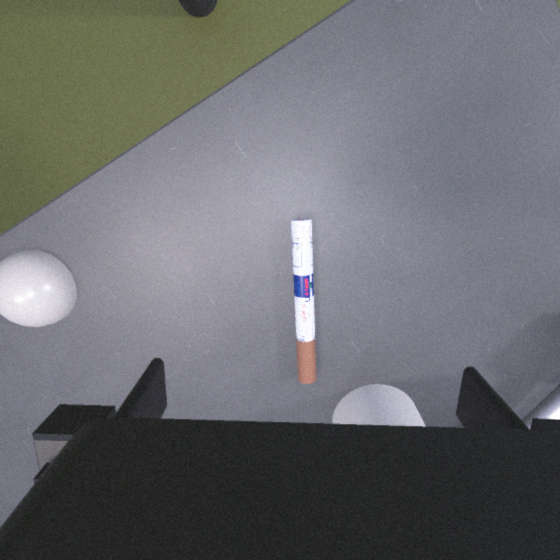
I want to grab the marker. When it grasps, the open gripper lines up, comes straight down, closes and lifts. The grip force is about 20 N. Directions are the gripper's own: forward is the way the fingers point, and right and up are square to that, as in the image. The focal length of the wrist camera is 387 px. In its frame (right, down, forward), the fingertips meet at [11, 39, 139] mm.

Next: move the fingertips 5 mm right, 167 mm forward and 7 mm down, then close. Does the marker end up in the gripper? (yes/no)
no

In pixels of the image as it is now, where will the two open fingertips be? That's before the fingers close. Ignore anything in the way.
[237, 273] and [373, 276]

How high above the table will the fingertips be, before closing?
19 mm

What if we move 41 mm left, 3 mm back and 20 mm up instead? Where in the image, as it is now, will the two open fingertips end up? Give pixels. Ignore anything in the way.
[39, 332] and [347, 340]

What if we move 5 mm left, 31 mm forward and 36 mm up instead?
[170, 264] and [427, 270]

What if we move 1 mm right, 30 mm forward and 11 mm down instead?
[190, 368] and [428, 375]
